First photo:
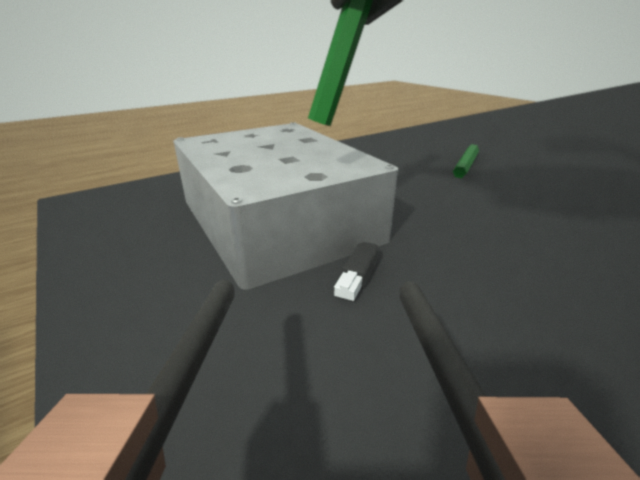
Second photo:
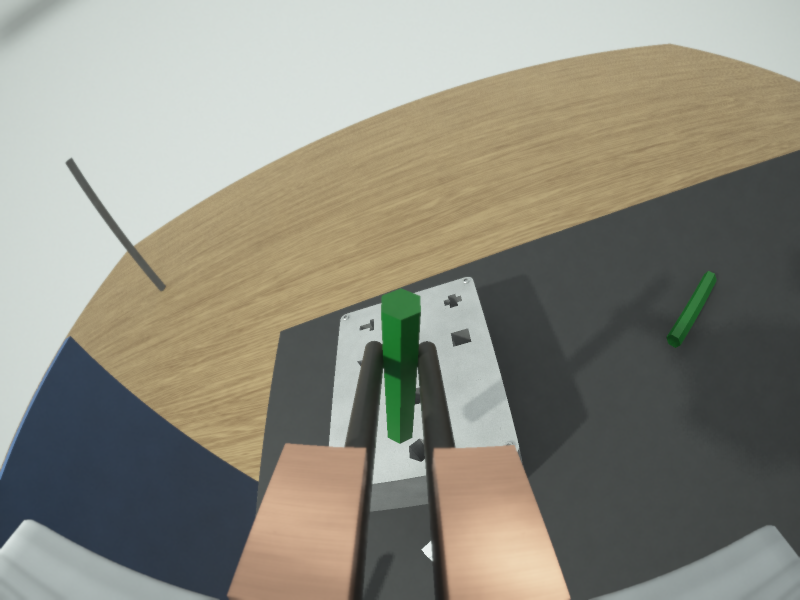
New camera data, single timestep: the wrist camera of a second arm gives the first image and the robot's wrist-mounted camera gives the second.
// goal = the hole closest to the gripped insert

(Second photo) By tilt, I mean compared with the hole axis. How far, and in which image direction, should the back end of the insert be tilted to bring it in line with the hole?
21° to the left
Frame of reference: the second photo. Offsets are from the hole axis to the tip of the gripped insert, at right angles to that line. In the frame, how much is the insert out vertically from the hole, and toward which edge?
4.1 mm, toward the bottom edge
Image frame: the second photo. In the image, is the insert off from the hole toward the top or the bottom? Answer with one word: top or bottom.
bottom
